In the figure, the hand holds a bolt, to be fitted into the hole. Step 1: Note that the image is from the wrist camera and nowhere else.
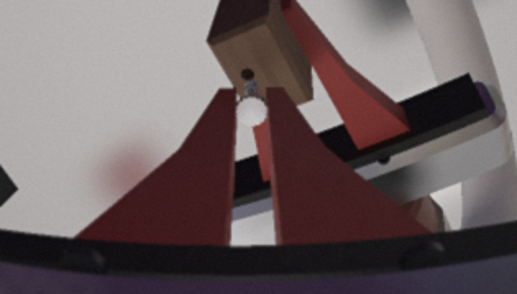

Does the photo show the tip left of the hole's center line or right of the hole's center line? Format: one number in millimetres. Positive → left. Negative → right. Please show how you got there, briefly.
Tip at x=251, y=84, hole at x=247, y=74
Gap along the axis ≈ 4.7 mm
Pushed straight in, it lands at x=252, y=75
Its miss has a component of 5.0 px right
Scale that way ≈ 3.68 px/mm
Offset = 5.0 / 3.68 = 1.4 mm
Final answer: -1.4

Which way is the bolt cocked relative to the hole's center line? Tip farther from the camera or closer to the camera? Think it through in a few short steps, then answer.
Tip at x=251, y=84
10 mm back along its center line: x=251, y=97
If it were straight, that would be at x=248, y=106
The difference has a component of 7.9 px closer to the camera
At about 3.34 px/mm, that's 7.9 / 3.34 = 2.4 mm
Its rear end leans asin(2.4 / 10) = 14° that way, so its tip points farther from the camera
Final answer: Farther

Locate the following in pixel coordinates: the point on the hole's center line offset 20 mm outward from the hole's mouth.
x=240, y=117

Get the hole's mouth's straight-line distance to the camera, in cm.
13.5 cm

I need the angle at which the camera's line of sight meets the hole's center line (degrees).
32°
